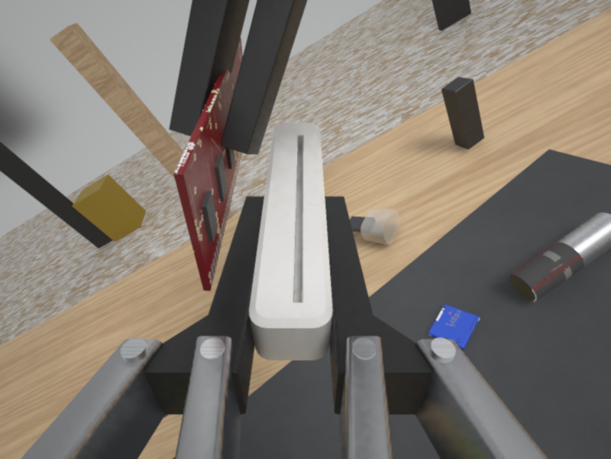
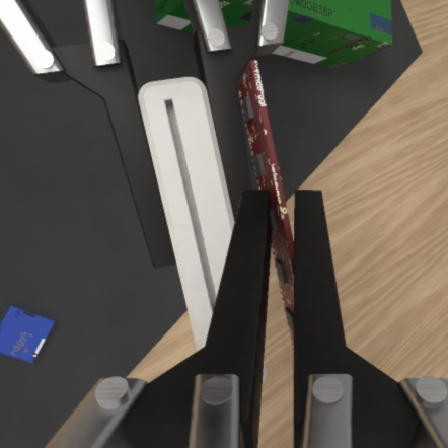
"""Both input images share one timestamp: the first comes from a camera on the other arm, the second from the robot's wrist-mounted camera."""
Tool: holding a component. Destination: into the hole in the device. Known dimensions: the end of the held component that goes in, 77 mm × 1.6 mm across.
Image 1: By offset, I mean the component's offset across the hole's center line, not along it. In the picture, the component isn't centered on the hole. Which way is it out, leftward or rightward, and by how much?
Leftward, 20.0 mm

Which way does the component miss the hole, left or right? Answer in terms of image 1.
left

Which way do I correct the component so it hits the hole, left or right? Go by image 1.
right

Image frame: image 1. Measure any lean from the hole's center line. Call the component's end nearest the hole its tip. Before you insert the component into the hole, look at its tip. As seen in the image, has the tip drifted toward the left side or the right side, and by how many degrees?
The left side, 2 degrees

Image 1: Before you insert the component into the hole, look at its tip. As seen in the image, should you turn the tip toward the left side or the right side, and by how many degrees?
The right side, 2 degrees

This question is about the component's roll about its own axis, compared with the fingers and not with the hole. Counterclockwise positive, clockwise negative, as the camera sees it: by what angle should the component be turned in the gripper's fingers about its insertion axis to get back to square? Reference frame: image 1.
-12°

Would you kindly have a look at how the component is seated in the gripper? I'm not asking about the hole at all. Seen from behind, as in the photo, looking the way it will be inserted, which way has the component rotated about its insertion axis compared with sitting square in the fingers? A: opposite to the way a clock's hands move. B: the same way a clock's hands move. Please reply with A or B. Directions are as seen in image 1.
A

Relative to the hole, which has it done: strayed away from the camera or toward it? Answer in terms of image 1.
away

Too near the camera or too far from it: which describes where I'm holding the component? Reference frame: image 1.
Too far from it.

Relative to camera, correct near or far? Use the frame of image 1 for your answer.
Near
